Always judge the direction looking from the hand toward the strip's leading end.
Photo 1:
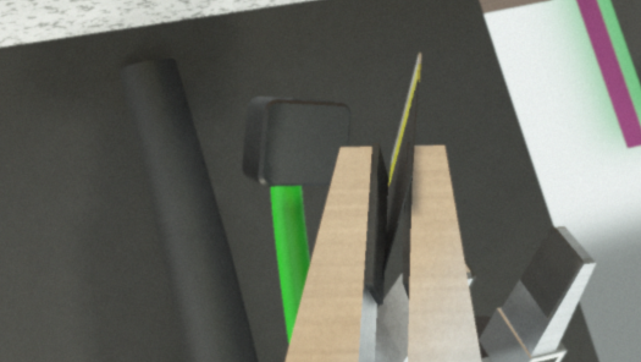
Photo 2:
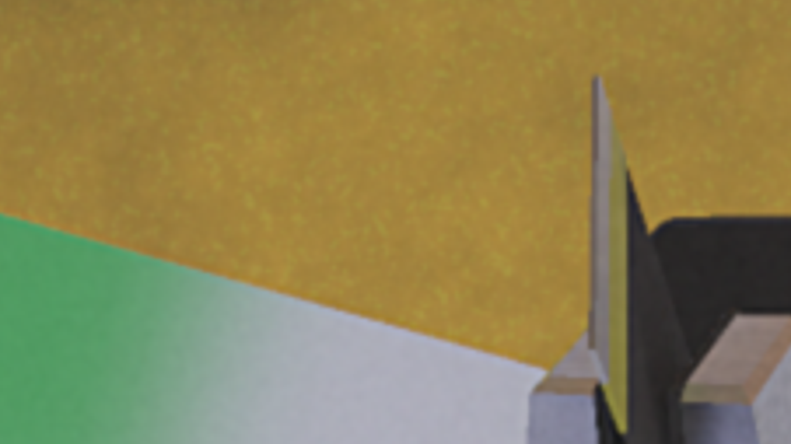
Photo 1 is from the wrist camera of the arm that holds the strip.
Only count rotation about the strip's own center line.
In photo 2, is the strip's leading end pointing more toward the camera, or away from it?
toward
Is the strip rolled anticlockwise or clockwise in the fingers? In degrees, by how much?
15 deg clockwise
